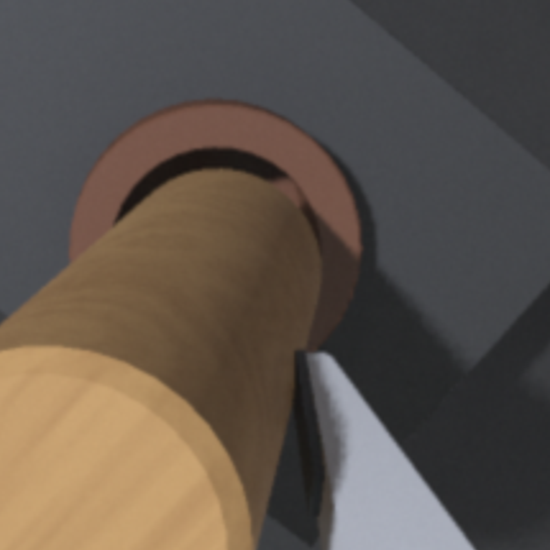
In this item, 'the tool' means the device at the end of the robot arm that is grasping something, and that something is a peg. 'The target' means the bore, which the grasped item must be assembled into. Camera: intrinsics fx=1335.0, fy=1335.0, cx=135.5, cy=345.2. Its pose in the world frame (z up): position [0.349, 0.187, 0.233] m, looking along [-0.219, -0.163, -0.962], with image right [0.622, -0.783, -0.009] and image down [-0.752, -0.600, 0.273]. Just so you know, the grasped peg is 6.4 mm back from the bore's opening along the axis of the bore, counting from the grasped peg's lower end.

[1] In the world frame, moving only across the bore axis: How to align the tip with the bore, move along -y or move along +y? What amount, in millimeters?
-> +y, 0.9 mm
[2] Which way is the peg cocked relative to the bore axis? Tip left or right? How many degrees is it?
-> Right, 10°
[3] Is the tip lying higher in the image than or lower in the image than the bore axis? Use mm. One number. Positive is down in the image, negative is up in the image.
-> 1.0
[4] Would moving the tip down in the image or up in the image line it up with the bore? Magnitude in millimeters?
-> Up, 1.0 mm
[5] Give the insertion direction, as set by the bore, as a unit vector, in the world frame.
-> [0.00, 0.00, -1.00]
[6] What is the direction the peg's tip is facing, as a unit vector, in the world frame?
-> [0.10, -0.14, -0.98]
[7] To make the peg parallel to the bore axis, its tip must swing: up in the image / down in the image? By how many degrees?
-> Up, 1°
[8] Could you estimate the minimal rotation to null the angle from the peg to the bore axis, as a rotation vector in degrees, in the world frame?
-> [8, 6, 0]
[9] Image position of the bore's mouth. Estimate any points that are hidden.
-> (215, 252)
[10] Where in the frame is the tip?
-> (220, 269)
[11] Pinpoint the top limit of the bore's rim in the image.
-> (217, 146)
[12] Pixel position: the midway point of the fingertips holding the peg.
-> (138, 365)
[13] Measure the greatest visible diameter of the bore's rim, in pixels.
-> 212 px
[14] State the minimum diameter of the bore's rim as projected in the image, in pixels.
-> 205 px
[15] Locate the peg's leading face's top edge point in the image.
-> (221, 179)
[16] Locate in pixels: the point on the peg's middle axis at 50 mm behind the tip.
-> (159, 367)
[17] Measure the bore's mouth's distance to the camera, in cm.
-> 19.1 cm
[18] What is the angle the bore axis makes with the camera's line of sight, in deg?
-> 12°
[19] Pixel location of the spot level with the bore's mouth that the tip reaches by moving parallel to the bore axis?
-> (217, 259)
